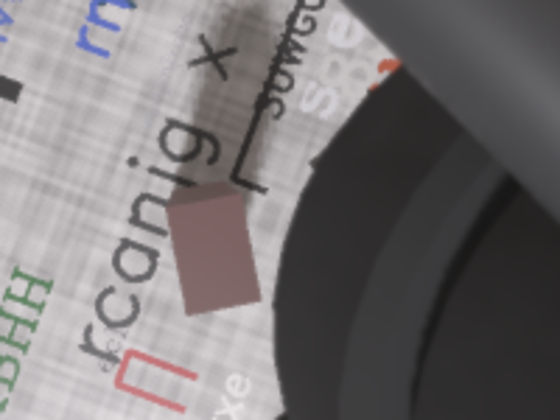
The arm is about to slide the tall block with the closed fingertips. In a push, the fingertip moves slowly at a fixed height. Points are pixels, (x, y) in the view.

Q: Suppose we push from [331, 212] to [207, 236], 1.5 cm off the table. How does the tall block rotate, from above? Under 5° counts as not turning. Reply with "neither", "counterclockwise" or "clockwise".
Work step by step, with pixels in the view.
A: In the view, it goes mostly left.
The center of mass is at [208, 235]. Projected to the push's height, it's at [205, 225].
The push's line passes below the center of mass.
Pushing left, below the center of mass, turns it clockwise.
Answer: clockwise
